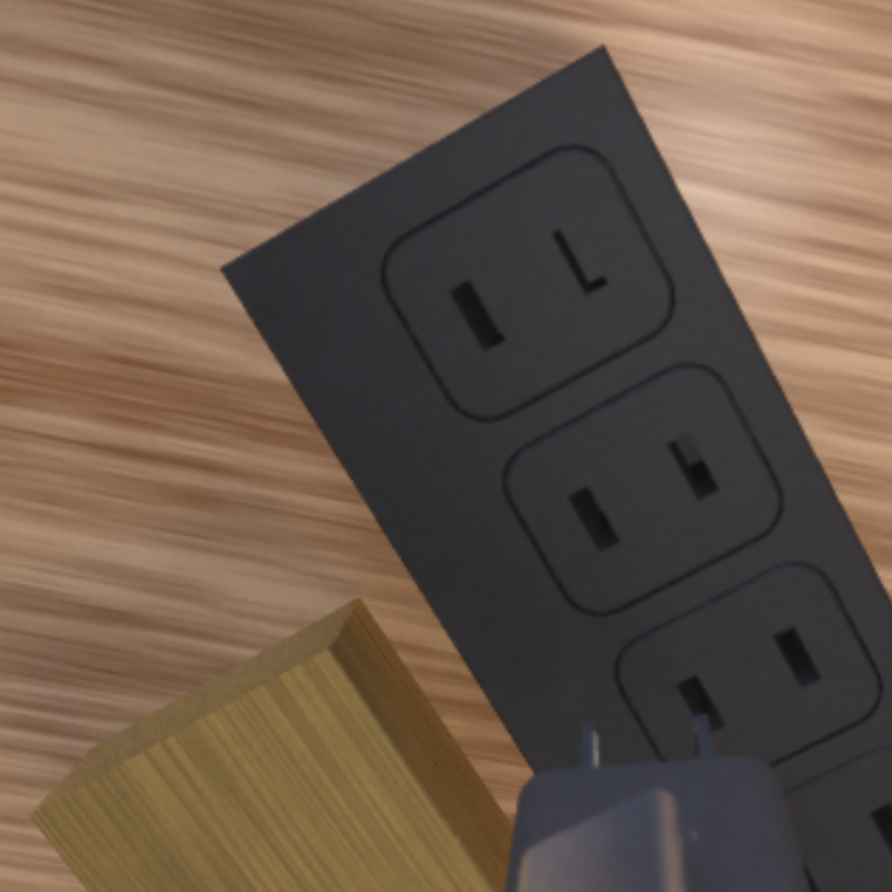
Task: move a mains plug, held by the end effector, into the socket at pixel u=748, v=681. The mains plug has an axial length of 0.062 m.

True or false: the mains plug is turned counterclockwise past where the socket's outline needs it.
False
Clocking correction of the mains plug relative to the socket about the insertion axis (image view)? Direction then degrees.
CCW 24.3 deg
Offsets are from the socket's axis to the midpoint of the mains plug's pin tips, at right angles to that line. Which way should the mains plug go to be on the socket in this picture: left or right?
right
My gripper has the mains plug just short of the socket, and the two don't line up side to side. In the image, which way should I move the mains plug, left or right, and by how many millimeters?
Right, 12.8 mm
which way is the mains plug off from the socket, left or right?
left
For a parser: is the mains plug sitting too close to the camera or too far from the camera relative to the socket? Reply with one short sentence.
It is too far from the camera.
